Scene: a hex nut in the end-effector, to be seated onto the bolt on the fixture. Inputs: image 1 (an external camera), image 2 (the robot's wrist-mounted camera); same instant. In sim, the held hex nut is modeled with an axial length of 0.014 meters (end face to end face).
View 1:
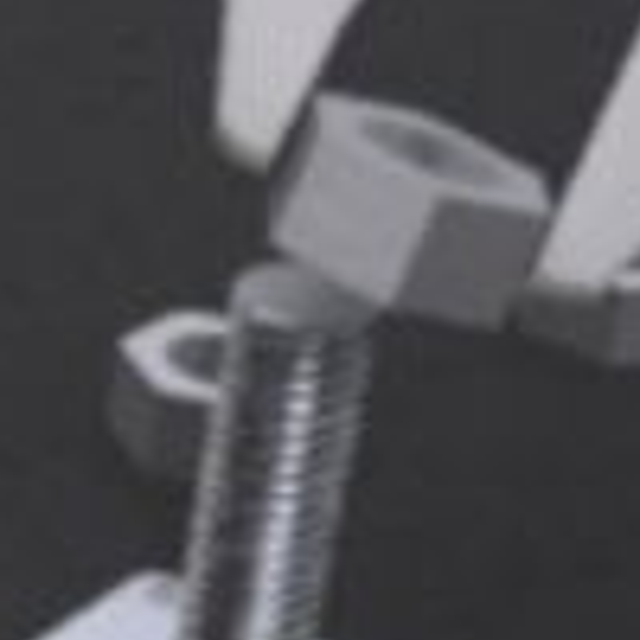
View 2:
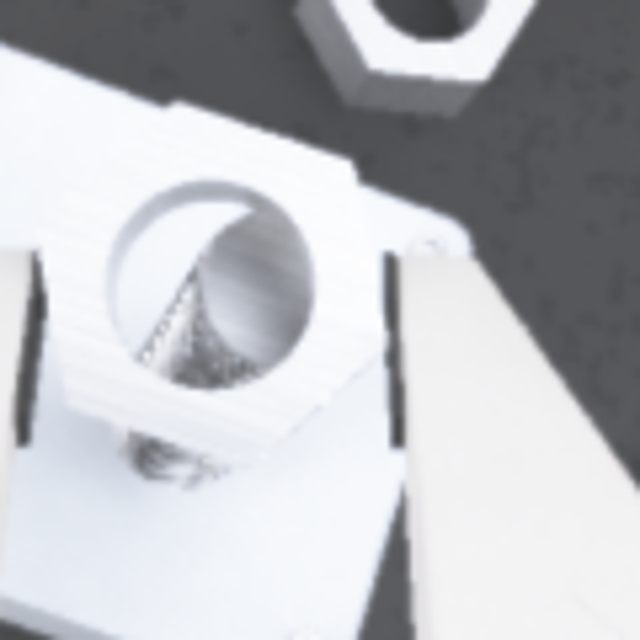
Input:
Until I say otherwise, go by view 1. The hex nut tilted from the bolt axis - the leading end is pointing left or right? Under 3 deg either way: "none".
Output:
left

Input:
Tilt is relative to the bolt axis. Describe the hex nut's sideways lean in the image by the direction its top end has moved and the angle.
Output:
Right, 13°

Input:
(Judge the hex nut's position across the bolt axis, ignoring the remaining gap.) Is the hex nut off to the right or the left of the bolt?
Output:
It's off to the right.

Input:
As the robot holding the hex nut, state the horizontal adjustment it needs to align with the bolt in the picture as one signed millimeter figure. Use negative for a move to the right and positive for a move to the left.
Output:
+7.1 mm

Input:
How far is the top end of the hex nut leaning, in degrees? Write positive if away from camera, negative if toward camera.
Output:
+9°

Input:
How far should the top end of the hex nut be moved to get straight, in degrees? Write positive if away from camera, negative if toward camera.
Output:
-9°
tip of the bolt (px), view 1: (306, 293)
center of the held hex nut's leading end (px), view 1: (380, 265)
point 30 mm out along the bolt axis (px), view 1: (353, 39)
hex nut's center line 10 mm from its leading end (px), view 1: (417, 183)
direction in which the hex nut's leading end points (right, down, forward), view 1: [-0.32, 0.87, 0.38]
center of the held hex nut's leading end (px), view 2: (215, 299)
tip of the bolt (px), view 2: (283, 289)
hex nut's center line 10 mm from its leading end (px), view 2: (211, 288)
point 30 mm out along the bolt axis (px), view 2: (366, 181)
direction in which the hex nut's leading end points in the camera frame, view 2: [-0.08, 0.23, 0.97]
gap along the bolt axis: 4.1 mm
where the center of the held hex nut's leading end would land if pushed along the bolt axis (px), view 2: (206, 311)
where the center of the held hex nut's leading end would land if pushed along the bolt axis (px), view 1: (373, 299)

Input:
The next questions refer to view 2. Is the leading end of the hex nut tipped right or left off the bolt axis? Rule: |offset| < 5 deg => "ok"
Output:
right

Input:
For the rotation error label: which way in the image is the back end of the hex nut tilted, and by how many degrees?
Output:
Left, 11°
